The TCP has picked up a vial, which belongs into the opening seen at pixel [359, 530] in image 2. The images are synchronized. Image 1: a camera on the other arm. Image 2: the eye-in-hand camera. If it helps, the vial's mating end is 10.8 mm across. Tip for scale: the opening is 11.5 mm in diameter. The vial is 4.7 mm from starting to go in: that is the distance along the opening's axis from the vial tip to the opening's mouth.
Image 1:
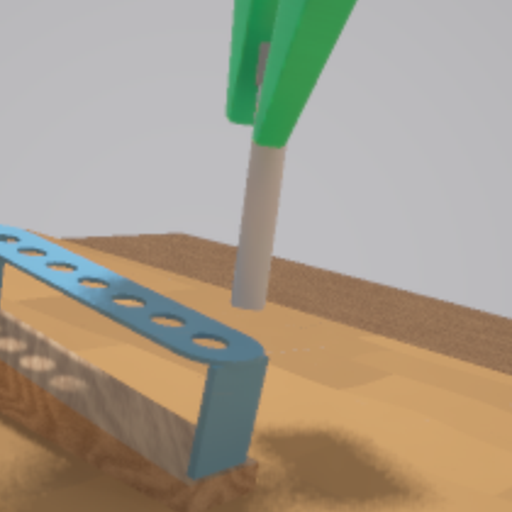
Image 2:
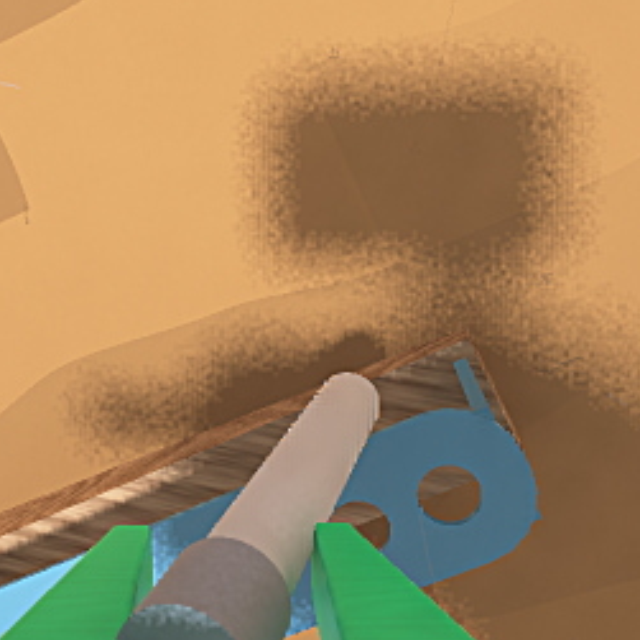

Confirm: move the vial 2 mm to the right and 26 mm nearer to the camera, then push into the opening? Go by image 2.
Not yet. That move goes the wrong way. Swing the vial's rear end 9.3 degrees to the right, pivoting on its tip. Shift the vial 2 mm to the right and 26 mm further from the camera. Then push it straight in.
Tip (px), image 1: [247, 307]
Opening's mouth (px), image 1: [167, 319]
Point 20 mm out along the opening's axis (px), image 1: [179, 255]
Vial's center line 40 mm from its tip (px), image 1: [264, 179]
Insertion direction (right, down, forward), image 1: [-0.18, 0.94, 0.29]
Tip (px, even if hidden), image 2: [350, 401]
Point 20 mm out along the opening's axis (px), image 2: [358, 586]
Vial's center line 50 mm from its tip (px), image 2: [276, 521]
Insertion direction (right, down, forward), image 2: [0.16, -0.14, 0.98]
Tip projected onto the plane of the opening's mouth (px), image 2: [350, 393]
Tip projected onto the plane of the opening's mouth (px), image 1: [244, 321]
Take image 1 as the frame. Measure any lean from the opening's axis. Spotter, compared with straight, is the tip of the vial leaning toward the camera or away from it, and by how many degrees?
Toward the camera, 8.7°
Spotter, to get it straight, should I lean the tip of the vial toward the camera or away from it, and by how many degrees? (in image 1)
Away from the camera, 8.7°
